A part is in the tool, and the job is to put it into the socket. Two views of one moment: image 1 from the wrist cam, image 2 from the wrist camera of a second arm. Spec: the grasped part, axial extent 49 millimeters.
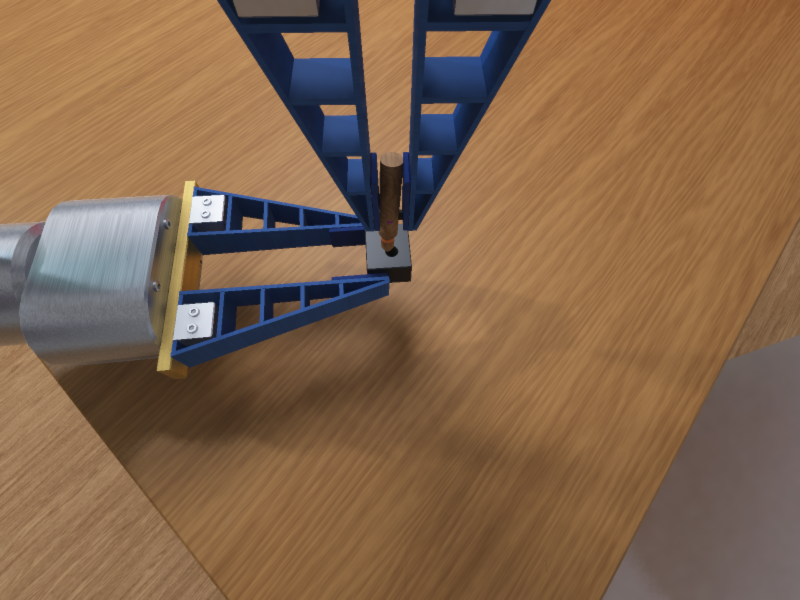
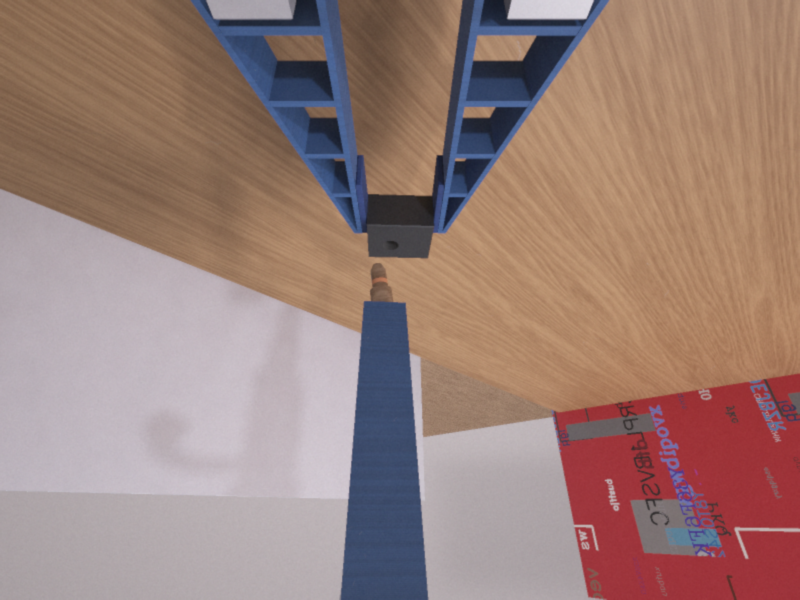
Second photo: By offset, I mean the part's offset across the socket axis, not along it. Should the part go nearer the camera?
No
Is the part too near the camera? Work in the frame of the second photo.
Yes
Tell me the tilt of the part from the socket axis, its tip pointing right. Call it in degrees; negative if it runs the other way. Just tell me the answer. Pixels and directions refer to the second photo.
-8
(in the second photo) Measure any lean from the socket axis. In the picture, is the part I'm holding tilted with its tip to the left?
Yes
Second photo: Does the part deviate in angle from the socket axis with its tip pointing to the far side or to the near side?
near side
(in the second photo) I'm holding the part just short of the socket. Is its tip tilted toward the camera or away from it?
Toward the camera.
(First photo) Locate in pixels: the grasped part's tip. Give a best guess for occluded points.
(387, 248)
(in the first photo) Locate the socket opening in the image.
(391, 251)
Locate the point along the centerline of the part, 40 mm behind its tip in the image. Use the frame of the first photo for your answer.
(390, 179)
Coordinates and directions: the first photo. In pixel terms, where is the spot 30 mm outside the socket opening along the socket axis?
(390, 214)
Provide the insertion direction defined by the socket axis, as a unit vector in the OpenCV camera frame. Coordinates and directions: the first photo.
[-0.01, 0.42, 0.91]
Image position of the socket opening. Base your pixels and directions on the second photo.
(390, 245)
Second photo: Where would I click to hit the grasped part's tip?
(377, 265)
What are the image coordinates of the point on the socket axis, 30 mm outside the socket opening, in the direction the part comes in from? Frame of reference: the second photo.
(389, 309)
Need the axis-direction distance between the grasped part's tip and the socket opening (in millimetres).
11.4 mm
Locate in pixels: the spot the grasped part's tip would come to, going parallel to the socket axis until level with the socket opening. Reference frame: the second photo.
(378, 241)
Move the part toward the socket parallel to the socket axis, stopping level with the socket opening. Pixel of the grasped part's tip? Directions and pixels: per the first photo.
(387, 260)
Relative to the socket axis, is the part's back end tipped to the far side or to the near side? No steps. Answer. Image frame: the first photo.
far side
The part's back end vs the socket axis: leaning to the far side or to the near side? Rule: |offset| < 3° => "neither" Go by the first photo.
far side
